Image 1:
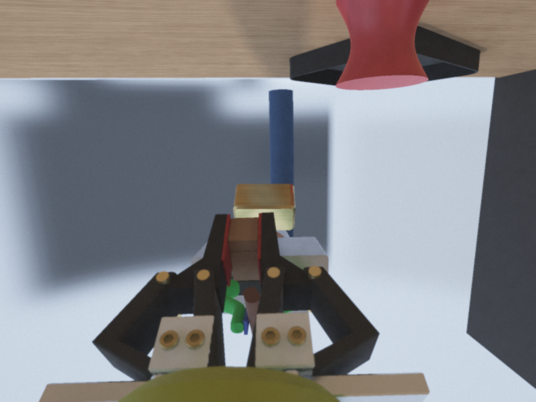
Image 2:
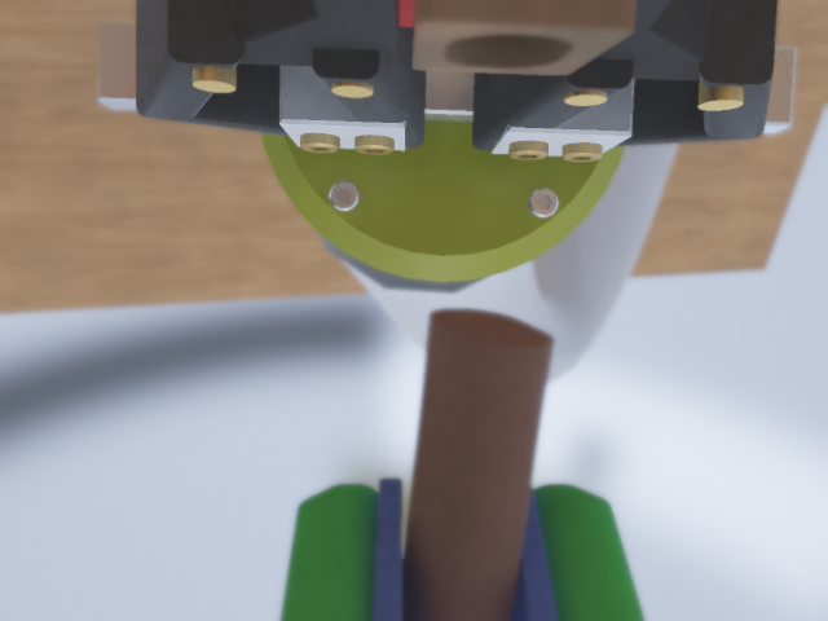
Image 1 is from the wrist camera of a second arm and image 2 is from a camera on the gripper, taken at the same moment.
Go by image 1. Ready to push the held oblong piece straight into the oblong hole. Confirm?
Not yet. Tilt the held oblong piece's back end 4 degrees left and 2 degrees to the far side, pivoting on its tip. Twist it 22 degrees counterclockwise, as seen from its back end. Then push it straight in.
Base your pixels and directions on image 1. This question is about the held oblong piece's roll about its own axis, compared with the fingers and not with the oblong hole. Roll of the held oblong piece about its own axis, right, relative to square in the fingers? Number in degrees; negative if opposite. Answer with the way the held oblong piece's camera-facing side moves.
22
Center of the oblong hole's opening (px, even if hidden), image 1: x=248, y=267
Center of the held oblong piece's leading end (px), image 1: x=251, y=294
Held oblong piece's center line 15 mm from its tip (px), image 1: x=255, y=314
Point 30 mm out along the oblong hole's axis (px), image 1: x=252, y=308
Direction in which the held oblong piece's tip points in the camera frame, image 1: [-0.11, -0.85, -0.52]
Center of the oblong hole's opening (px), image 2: x=505, y=53
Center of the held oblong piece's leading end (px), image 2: x=489, y=325
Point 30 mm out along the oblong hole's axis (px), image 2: x=482, y=449
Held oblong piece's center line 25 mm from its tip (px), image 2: x=452, y=607
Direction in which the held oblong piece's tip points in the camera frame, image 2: [0.10, -0.97, -0.22]
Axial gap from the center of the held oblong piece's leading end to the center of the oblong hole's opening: 19.7 mm
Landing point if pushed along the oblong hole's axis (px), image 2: x=504, y=52
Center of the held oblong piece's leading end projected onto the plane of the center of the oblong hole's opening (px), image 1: x=248, y=267
